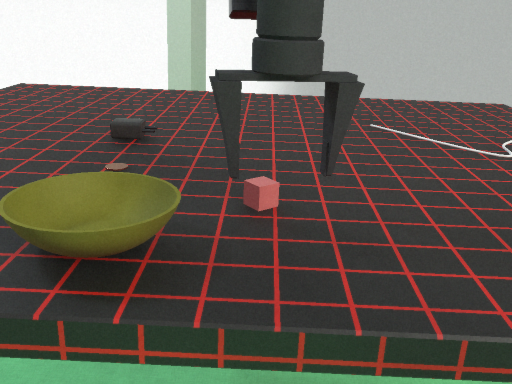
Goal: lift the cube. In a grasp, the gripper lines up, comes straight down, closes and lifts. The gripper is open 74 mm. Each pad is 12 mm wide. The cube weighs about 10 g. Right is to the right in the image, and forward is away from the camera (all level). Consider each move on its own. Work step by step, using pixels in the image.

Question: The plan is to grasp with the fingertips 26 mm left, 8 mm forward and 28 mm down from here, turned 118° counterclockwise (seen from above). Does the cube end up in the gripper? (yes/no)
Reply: Open fingertips: [223, 190] and [276, 215]
Their height above the table: 5 mm
Way in: clear.
The fingers overlap it by 17 mm from their tips.
Width at the pads: 21 mm
Once gripped, the pads press on it head-on.
Weight: about 10 g
Center of mass: [261, 193], 10 mm horizontally from the middle of where it's gripped
The pads can hold that.
Answer: yes

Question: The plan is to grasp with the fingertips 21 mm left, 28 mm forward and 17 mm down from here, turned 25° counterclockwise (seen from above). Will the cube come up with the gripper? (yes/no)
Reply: Open fingertips: [221, 190] and [286, 177]
Their height above the table: 16 mm
Way in: clear.
The fingers overlap it by 6 mm from their tips.
Width at the pads: 22 mm
Once gripped, the pads press on it head-on.
Weight: about 10 g
Center of mass: [261, 193], 10 mm horizontally from the middle of where it's gripped
The pads can hold that.
Answer: yes
